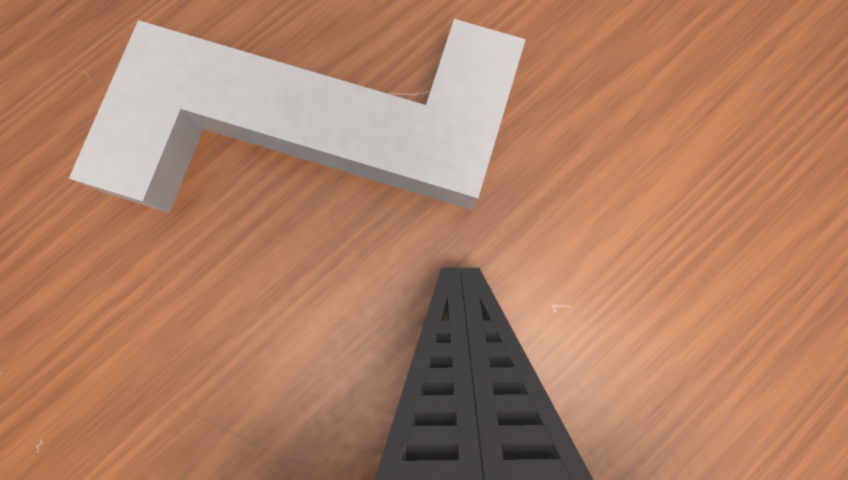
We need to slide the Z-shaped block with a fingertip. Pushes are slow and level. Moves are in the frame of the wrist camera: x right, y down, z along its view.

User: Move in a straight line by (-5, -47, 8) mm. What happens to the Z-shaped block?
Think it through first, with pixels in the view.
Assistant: The push goes from (459, 274) to (439, 87).
In the view, it goes mostly up.
The center of mass is at (309, 117).
The push's line passes right of the center of mass.
Pushing up, right of the center of mass, turns it counterclockwise.
Answer: It slides, and turns counterclockwise by about 25° (seen from above).

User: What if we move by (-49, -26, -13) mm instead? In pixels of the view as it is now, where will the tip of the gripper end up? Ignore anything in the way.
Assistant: (234, 156)
